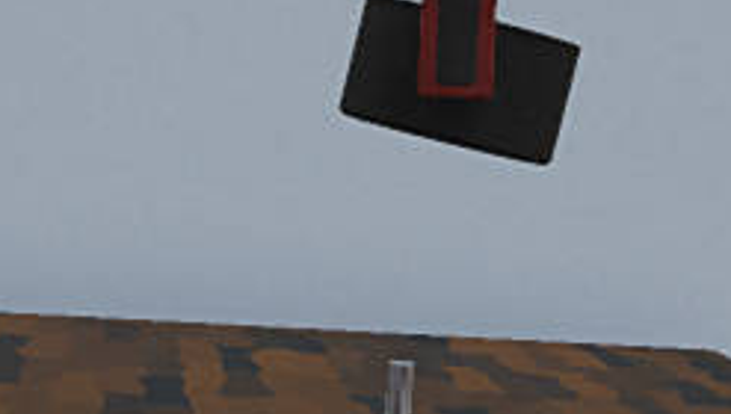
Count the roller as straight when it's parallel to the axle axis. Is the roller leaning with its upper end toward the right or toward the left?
Its upper end is leaning toward the right.
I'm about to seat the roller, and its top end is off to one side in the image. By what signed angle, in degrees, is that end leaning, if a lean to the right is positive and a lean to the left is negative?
10°
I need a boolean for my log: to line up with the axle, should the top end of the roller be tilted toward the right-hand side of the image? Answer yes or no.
no
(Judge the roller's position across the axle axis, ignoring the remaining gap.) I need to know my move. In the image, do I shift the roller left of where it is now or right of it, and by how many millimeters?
Left of it, 3.4 mm
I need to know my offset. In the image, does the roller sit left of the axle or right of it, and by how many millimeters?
Right of it, 3.4 mm
